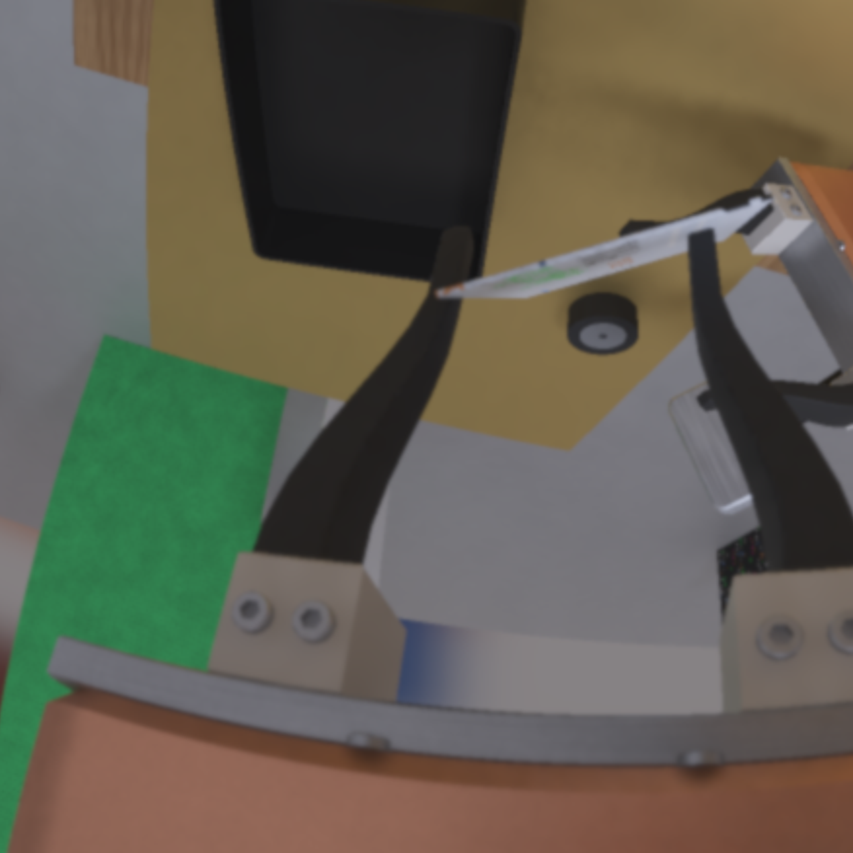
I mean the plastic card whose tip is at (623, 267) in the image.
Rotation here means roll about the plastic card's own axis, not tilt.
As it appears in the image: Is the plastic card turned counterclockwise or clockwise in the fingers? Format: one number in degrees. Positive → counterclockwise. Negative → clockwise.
16
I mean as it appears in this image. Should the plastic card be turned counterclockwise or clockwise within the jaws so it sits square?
clockwise
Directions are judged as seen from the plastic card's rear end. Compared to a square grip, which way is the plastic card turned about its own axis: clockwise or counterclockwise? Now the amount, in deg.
counterclockwise, 16 deg
